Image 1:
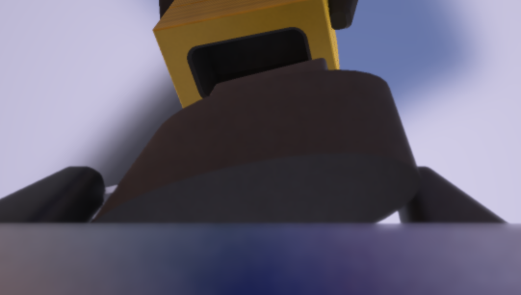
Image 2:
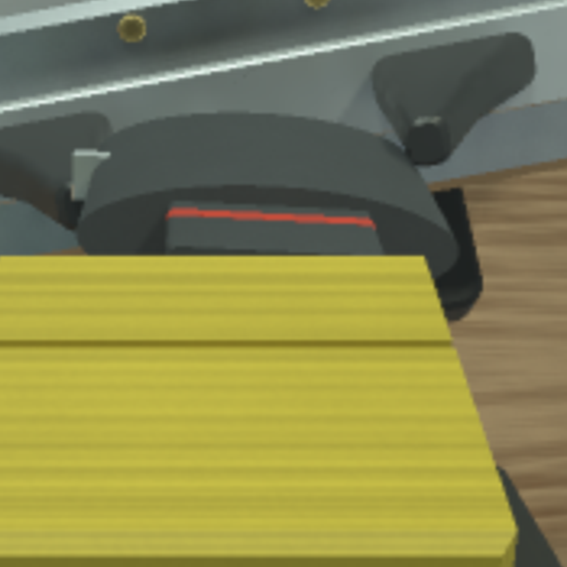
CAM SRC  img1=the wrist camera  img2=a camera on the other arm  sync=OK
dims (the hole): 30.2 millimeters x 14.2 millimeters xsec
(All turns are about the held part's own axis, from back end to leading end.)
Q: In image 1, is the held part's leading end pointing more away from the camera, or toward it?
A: Away
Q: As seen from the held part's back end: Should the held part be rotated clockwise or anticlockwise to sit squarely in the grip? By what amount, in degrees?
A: Clockwise, 14°
